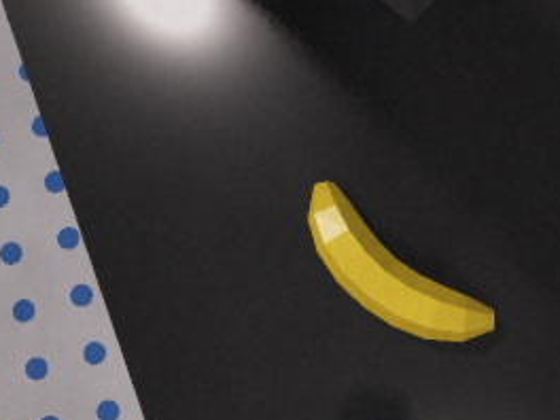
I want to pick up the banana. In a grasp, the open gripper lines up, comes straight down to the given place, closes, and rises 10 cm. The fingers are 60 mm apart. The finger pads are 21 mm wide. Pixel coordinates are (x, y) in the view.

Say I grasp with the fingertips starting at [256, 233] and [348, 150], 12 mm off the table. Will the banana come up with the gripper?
No
